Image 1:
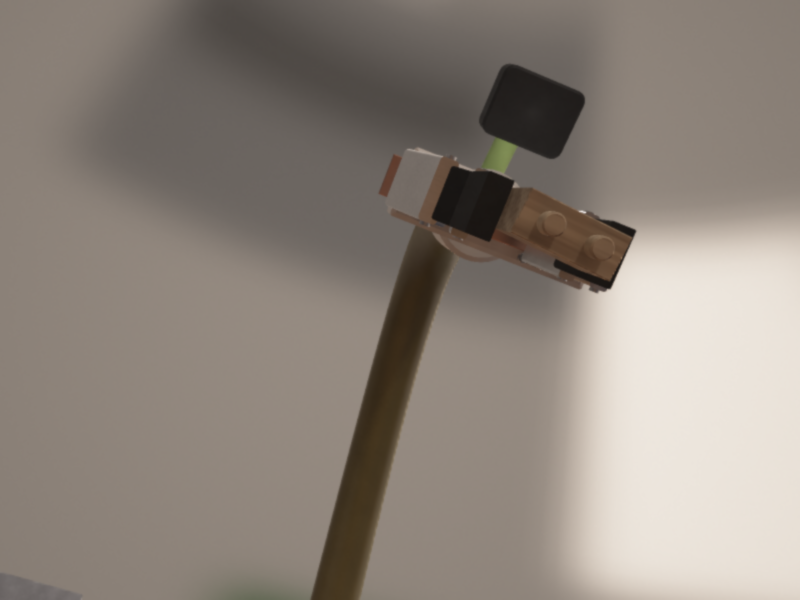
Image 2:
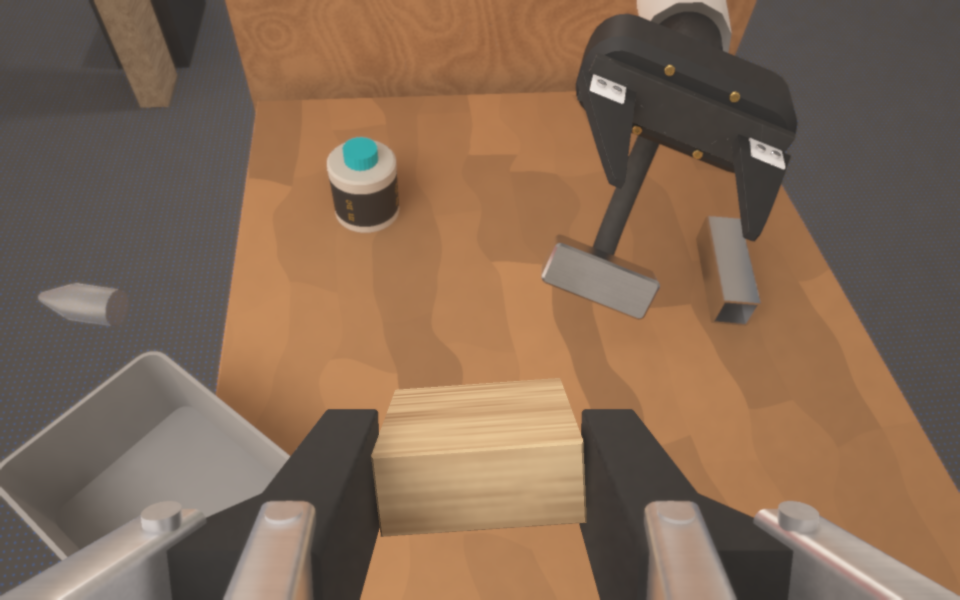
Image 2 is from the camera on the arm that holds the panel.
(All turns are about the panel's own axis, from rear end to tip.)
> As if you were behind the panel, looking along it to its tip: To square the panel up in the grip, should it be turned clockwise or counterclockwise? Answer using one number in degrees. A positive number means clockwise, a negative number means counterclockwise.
4

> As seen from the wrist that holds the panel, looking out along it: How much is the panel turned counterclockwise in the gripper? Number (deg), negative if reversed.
4

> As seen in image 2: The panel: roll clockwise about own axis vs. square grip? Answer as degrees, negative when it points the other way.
-4

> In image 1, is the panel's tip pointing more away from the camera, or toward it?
toward
